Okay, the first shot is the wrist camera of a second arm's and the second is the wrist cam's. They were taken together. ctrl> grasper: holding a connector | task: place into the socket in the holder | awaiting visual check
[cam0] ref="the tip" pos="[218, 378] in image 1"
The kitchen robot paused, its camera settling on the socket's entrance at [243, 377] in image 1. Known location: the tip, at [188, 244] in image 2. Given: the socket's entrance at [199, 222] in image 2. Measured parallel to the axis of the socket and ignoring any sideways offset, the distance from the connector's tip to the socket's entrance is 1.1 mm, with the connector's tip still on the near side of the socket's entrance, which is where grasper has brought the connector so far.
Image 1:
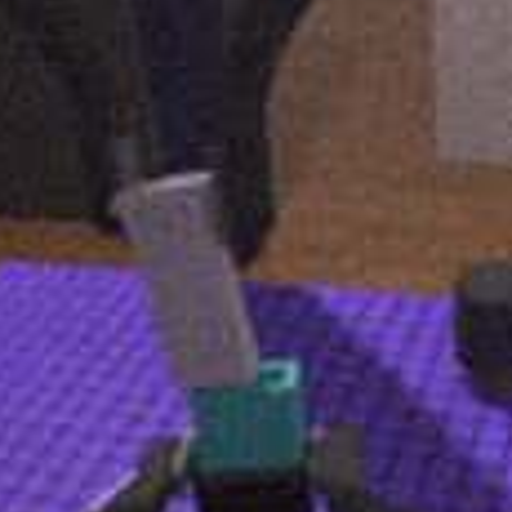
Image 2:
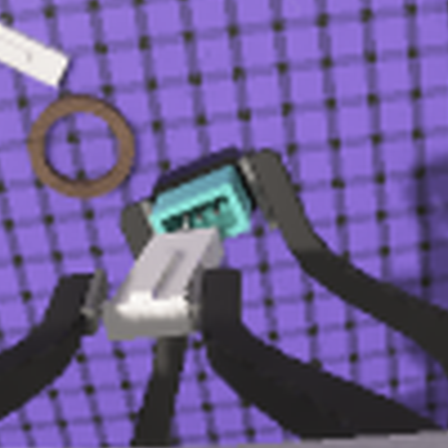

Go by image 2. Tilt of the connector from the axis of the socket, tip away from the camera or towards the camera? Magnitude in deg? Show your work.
Tip at [188, 244]
20 mm back along its center line: [160, 293]
If it were straight, that would be at [178, 286]
The difference has a component of 12.3 px away from the camera
At about 5.92 px/mm, that's 12.3 / 5.92 = 2.1 mm
Its tail end leans asin(2.1 / 20) = 6° that way, so its tip points towards the camera
So: 6 degrees towards
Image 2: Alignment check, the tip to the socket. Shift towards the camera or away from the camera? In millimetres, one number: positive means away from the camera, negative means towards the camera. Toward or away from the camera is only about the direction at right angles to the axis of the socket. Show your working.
Image 2: tip at [188, 244], socket at [199, 222]
Image 1: tip at [218, 378], socket at [243, 377]
Let g be the gap along the axis, d the offset away from image 2's camera, and s the offset to the right in image 2
s ≈ -1.0 mm
In image 2 it looks 4.2 mm out along the axis: 0.31 g + 0.95 d + 0.01 s = 4.2
In image 1 it looks 0.1 mm out along the axis: 0.91 g - 0.28 d - 0.29 s = 0.1
Solving: g = 1.0 mm, d = 4.1 mm
So: -4.1
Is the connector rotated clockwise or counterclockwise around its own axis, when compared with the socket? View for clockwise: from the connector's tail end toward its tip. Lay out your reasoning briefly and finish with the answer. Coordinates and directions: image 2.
Across its tip, its midline runs from [156, 248] to [221, 240]
Matched to the socket, that would run from [158, 255] to [219, 233]
So it's rolled about 13° clockwise
So: clockwise
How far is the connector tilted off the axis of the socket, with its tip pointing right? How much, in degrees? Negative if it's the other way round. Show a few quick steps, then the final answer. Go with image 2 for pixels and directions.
Tip at [188, 244]
20 mm back along its center line: [160, 293]
If it were straight, that would be at [178, 286]
The difference has a component of 16.0 px left
At about 6.4 px/mm, that's 16.0 / 6.4 = 2.5 mm
Its tail end leans asin(2.5 / 20) = 7° that way, so its tip points right
So: 7
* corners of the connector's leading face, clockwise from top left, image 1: [188, 374], [262, 366], [250, 383], [174, 391]
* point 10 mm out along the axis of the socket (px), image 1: [236, 313]
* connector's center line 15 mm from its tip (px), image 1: [190, 282]
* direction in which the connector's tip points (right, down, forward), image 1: [0.20, 0.90, 0.40]
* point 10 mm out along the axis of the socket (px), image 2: [195, 240]
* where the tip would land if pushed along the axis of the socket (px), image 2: [189, 242]
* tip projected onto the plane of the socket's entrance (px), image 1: [219, 385]
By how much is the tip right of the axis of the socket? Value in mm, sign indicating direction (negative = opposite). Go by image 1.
-3.6
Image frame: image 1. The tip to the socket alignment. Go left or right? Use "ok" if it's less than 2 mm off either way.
right
